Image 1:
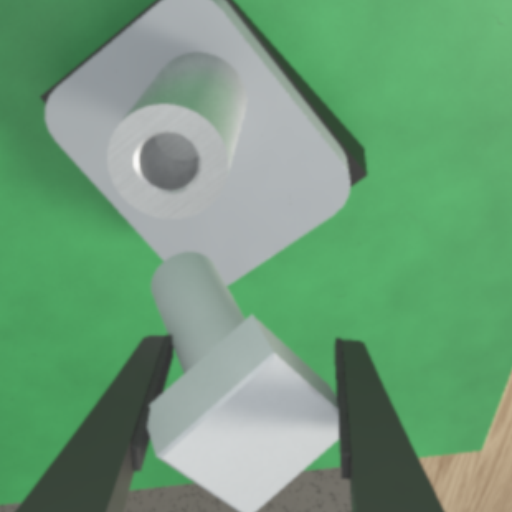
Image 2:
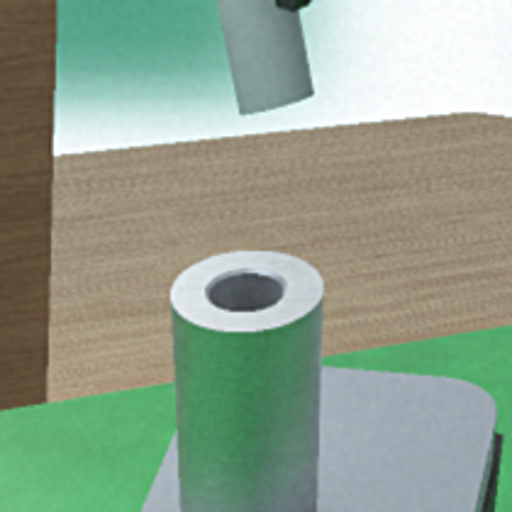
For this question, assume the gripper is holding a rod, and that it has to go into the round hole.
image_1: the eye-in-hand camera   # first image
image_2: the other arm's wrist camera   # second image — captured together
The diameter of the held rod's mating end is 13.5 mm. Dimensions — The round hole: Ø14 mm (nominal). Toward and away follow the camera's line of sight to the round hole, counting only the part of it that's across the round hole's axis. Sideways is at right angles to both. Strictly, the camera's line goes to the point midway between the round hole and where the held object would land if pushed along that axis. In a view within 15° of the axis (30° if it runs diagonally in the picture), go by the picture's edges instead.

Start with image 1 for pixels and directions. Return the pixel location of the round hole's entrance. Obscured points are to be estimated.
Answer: (167, 163)
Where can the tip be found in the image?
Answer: (184, 281)
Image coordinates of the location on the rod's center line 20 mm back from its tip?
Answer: (213, 342)
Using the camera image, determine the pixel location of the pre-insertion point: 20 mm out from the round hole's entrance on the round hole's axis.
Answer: (150, 197)
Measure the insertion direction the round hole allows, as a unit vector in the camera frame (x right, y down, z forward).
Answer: [0.07, -0.35, 0.93]
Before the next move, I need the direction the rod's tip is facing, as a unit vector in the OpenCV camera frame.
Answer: [-0.33, -0.40, 0.86]
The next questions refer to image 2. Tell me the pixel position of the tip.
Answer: (276, 104)
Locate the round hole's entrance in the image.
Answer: (246, 289)
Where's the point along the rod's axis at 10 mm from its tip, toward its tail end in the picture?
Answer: (266, 49)
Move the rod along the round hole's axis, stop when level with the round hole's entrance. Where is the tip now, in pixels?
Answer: (275, 246)
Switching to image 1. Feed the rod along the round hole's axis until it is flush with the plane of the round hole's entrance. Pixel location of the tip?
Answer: (204, 218)
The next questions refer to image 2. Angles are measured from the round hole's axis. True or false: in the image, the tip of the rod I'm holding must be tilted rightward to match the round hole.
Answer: False
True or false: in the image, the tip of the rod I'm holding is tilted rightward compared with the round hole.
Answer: True
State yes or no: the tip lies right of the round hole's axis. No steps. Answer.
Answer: yes
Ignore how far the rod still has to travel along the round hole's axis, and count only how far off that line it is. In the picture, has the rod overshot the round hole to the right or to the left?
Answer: It has overshot to the right.
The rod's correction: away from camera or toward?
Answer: Toward the camera.
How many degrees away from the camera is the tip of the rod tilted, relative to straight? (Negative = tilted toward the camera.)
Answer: -21.0°
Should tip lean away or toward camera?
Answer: away
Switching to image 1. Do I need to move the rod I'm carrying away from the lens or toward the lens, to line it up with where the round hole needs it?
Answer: I need to move it toward the lens.
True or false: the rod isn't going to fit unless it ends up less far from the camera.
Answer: True
